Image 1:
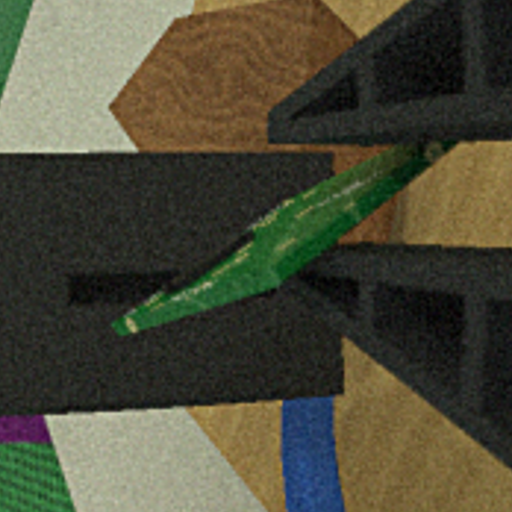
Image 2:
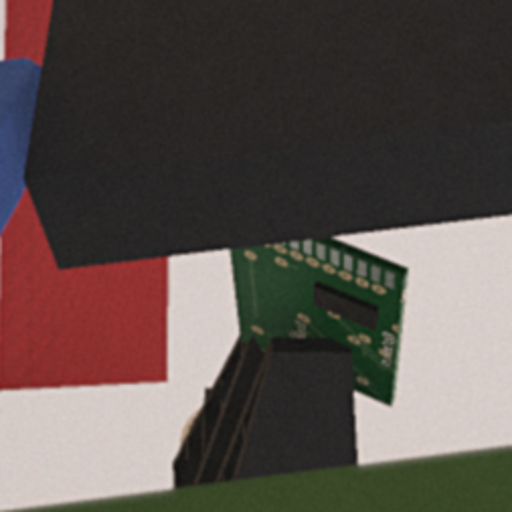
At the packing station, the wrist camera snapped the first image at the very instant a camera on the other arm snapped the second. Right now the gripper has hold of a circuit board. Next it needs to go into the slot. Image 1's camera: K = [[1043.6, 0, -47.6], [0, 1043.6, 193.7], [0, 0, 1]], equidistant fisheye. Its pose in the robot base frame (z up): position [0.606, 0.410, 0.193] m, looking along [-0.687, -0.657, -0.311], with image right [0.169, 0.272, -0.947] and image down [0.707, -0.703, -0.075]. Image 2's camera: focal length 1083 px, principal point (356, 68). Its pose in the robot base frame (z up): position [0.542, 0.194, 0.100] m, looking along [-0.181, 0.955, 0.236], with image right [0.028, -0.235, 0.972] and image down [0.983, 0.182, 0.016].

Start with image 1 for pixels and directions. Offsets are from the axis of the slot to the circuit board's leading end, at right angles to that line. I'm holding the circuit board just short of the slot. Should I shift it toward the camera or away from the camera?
I should shift it away from the camera.
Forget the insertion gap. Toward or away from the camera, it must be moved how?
Away from the camera
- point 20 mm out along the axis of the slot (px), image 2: (297, 250)
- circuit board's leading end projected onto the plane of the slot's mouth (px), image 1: (158, 273)
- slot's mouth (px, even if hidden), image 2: (281, 145)
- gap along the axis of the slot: 19.2 mm
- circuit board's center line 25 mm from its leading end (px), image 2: (315, 327)
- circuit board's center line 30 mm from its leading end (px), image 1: (338, 209)
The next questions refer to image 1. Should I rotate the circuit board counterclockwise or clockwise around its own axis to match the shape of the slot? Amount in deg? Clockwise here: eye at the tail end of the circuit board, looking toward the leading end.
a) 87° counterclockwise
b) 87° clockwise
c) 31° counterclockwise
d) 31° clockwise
d
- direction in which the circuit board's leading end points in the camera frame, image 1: [-0.16, 0.23, 0.96]
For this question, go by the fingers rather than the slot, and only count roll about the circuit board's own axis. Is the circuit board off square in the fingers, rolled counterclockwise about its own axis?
yes
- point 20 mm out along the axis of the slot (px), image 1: (231, 280)
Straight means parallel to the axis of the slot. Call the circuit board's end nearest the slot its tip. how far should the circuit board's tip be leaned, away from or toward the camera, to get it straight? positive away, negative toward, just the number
+4°
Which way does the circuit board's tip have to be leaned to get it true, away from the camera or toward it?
Away
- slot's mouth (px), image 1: (177, 286)
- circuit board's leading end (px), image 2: (314, 234)
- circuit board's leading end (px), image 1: (207, 266)
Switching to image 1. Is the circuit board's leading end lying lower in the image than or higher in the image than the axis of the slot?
higher
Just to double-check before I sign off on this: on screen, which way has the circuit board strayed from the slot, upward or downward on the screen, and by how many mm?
Upward, 1.9 mm
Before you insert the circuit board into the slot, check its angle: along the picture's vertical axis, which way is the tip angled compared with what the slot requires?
Down
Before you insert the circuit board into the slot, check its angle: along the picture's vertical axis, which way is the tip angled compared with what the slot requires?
Down
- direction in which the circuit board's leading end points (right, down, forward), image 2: [0.02, -0.67, -0.74]
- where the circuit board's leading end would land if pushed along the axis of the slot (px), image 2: (301, 133)
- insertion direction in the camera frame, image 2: [-0.06, -0.74, -0.67]
